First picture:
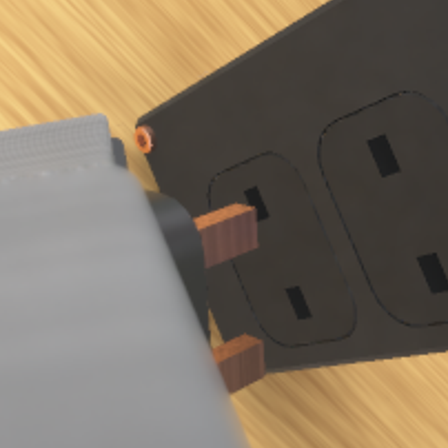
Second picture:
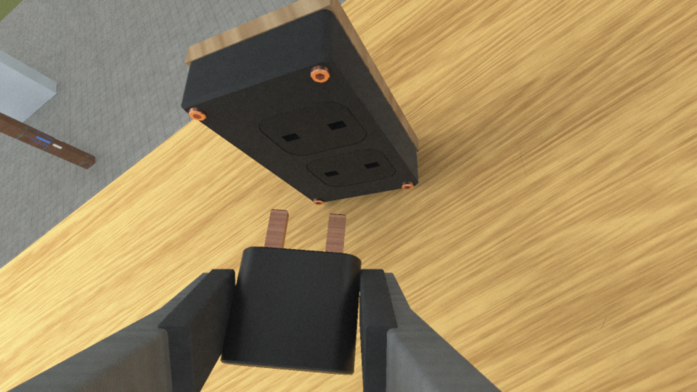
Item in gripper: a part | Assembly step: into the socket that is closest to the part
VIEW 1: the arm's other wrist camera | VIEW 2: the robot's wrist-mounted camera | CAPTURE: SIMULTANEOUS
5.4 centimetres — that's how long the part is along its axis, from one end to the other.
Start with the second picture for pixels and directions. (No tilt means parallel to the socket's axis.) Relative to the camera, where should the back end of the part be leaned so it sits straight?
Away from the camera
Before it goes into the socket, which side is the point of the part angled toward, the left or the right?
It's angled toward the right.
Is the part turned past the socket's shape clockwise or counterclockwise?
clockwise
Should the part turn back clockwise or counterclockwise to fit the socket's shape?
counterclockwise
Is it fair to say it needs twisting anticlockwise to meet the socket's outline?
Yes
